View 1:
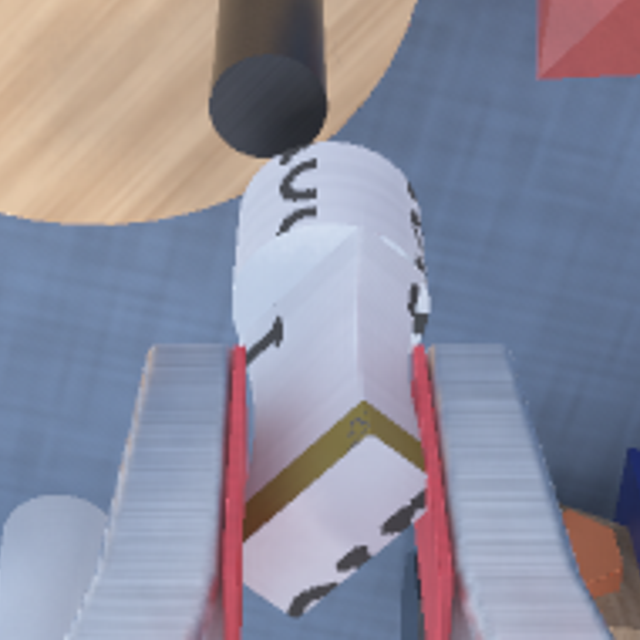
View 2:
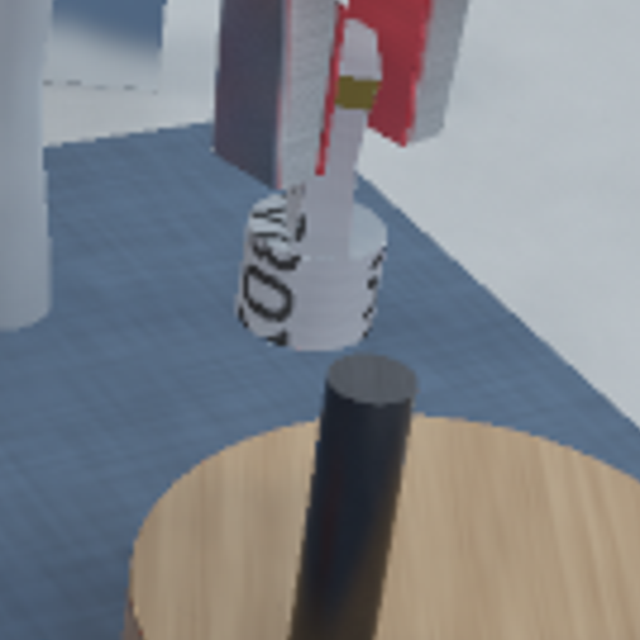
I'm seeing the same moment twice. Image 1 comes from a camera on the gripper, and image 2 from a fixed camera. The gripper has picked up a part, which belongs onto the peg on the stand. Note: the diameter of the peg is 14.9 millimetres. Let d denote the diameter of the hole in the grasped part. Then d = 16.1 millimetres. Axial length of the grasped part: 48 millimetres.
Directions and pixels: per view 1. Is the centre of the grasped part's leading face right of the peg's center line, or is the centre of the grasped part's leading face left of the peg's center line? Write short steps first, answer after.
Leading end at (329, 218), peg at (268, 107)
Gap along the axis ≈ 9.5 mm
Pushed straight on, it lands at (327, 175)
Its miss has a component of 58.7 px right
Scale that way ≈ 7.93 px/mm
Offset = 58.7 / 7.93 = 7.4 mm
Answer: Right
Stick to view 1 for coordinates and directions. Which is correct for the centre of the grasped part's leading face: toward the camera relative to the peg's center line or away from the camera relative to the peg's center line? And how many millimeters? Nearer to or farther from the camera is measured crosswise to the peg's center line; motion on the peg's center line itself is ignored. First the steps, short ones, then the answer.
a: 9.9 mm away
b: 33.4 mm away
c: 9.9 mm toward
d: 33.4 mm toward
View 1: leading end at (329, 218), peg at (268, 107)
View 2: leading end at (304, 315), peg at (372, 378)
Let g be the gap along the axis, d the offset away from view 1's camera, and s the offset to the right in view 1
s ≈ 7.4 mm
In view 1 it looks 13.1 mm out along the axis: 0.51 g + 0.86 d - 0.03 s = 13.1
In view 2 it looks 8.4 mm out along the axis: 0.84 g + 0.35 d - 0.41 s = 8.4
Solving: g = 9.5 mm, d = 9.9 mm
Answer: a
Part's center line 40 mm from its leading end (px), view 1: (331, 463)
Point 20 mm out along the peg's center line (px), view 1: (265, 199)
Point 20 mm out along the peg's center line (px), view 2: (389, 273)
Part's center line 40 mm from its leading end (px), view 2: (338, 94)
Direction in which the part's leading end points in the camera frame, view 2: [-0.19, 0.88, 0.45]
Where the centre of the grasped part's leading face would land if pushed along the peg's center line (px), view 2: (297, 365)
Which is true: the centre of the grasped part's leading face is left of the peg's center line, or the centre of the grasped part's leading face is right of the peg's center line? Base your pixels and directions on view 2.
Left
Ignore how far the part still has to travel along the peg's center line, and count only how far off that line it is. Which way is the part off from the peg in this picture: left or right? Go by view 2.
left
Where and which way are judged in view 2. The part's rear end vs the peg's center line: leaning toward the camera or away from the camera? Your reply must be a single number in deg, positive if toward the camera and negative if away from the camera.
-1
